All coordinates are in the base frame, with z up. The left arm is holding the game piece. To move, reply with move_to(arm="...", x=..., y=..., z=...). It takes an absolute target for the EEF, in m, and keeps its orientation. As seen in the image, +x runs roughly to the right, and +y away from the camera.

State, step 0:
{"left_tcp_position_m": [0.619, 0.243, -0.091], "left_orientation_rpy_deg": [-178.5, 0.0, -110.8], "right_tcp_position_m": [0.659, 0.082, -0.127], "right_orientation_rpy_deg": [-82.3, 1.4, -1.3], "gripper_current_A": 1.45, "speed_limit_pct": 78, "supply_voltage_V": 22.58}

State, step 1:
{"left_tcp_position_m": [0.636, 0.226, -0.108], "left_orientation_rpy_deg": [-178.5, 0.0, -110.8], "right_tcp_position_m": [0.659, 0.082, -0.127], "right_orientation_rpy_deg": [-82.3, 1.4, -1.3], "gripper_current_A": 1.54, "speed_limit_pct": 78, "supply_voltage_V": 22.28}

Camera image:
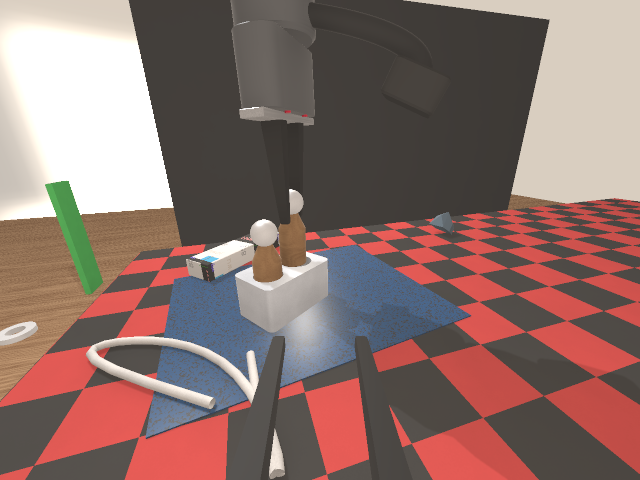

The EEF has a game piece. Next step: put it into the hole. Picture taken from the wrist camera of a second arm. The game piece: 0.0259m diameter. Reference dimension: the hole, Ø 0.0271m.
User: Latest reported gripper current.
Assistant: 1.54 A
